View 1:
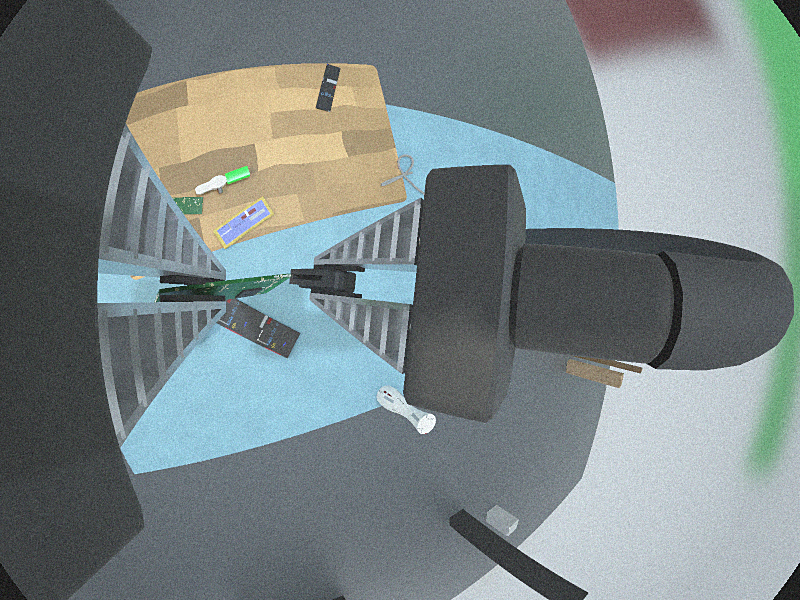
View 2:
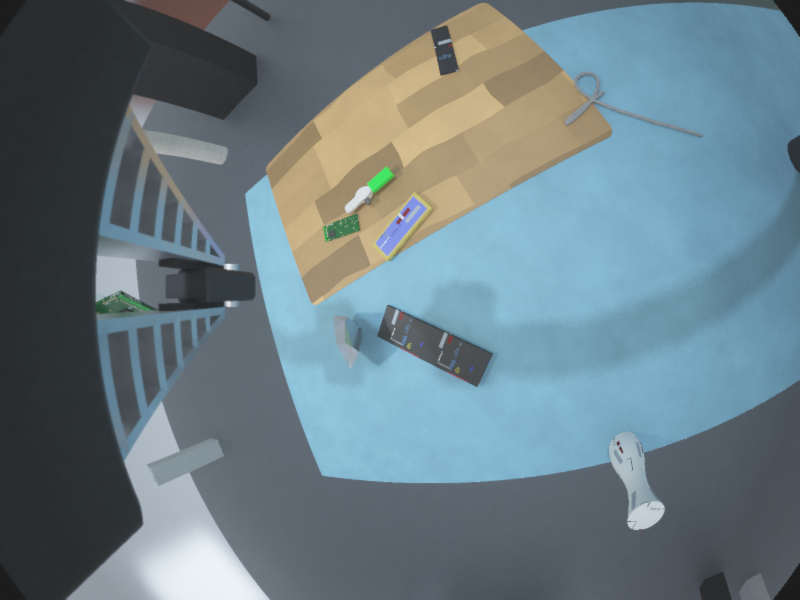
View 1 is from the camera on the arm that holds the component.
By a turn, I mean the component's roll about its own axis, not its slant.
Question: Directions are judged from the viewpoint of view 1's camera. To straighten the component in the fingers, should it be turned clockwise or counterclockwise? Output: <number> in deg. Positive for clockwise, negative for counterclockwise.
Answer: 17
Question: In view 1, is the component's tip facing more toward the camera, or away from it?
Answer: Away
